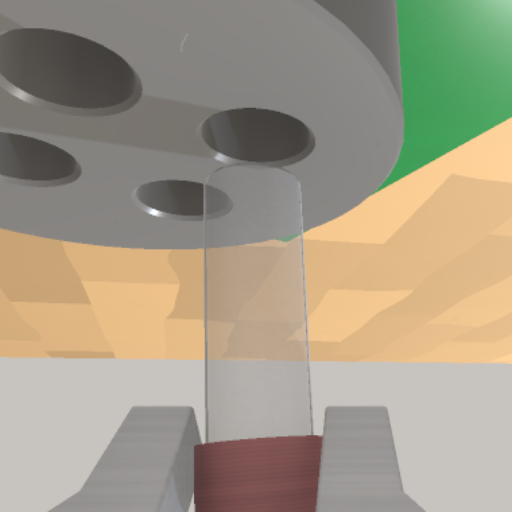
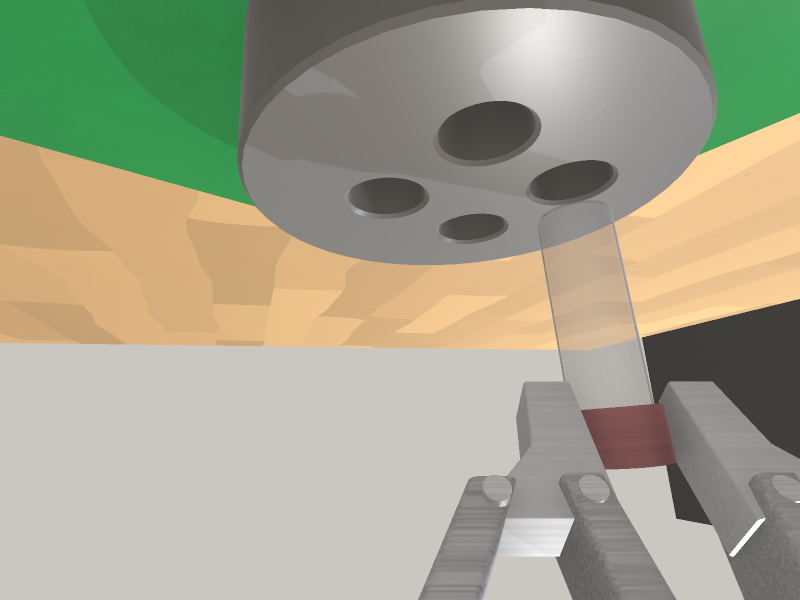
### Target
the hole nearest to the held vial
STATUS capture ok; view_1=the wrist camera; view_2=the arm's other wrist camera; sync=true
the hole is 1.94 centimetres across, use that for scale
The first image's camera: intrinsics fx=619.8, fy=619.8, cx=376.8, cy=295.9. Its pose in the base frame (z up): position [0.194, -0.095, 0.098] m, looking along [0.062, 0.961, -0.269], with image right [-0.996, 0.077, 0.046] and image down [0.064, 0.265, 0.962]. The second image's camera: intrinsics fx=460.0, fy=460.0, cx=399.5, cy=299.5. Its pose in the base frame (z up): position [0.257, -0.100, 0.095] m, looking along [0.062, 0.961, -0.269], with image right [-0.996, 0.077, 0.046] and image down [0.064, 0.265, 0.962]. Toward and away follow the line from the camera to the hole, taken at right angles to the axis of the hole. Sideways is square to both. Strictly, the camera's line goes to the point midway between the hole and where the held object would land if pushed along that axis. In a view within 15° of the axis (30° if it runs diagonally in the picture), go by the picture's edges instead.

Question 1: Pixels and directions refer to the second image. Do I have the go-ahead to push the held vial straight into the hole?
Yes. It's lined up and straight, so slide it straight in.
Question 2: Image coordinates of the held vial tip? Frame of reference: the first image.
[252, 182]
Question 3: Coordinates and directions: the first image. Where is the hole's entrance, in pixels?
[256, 141]
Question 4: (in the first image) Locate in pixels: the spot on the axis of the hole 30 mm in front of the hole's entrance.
[255, 301]
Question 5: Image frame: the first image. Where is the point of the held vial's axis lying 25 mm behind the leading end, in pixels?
[256, 319]
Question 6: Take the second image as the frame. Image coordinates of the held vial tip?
[572, 215]
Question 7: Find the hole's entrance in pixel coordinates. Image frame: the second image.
[570, 184]
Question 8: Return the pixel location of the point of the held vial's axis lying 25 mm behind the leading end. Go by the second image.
[592, 317]
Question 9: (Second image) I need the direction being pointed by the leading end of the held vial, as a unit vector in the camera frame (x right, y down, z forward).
[-0.08, -0.96, 0.26]
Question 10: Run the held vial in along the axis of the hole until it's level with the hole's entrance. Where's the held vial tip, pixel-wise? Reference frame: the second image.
[567, 185]
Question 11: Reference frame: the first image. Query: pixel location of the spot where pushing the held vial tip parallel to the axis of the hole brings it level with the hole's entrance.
[252, 142]
